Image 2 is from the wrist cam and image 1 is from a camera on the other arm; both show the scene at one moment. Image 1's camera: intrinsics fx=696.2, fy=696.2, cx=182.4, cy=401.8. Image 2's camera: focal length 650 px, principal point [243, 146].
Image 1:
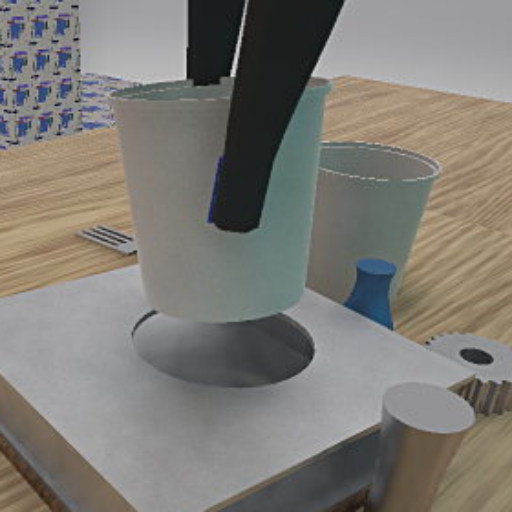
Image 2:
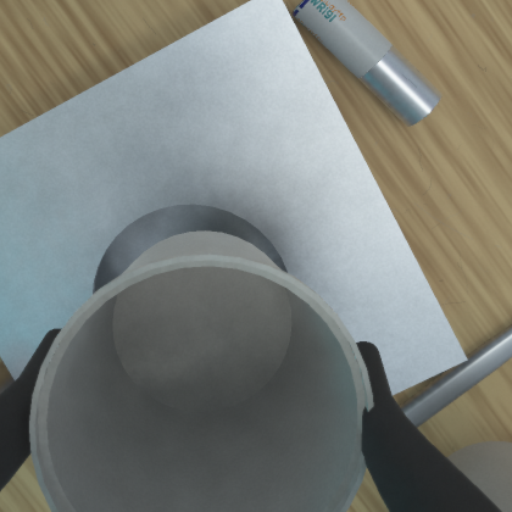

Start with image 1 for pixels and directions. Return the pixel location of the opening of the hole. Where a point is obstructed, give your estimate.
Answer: [223, 338]
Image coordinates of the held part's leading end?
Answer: [224, 291]
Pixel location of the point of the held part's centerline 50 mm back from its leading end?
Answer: [218, 118]
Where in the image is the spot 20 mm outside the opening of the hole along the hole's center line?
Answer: [228, 279]
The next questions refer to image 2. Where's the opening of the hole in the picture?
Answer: [192, 302]
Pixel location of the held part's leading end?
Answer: [203, 322]
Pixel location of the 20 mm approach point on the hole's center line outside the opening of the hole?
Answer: [183, 331]
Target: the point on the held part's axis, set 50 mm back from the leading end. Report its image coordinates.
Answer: [204, 405]
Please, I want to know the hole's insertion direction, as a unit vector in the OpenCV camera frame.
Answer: [0.03, -0.13, 0.99]
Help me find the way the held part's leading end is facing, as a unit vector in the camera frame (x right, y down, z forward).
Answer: [-0.07, -0.04, 1.00]
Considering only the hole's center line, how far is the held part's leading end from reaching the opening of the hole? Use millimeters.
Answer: 14.0 mm
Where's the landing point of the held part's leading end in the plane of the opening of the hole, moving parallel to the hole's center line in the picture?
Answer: [207, 303]
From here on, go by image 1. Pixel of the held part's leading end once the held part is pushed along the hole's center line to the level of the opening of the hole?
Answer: [220, 331]
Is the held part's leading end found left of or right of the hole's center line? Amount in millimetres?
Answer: Left, 1.1 mm
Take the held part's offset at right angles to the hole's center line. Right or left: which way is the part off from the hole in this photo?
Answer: It's off to the left.
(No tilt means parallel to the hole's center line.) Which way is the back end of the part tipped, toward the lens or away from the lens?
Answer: Away from the lens
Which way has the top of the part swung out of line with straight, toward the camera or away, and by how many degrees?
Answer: Away from the camera, 4°
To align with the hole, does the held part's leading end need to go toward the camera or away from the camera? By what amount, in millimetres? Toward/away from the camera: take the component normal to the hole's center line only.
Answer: Toward, 4.3 mm
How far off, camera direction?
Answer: 4.3 mm too far from the camera.
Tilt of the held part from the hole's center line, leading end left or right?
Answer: Right
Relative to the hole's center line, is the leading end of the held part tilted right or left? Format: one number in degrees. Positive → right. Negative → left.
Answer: 7
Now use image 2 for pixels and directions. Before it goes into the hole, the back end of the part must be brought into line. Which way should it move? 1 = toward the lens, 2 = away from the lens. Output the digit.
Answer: 2
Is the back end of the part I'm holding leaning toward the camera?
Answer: Yes.
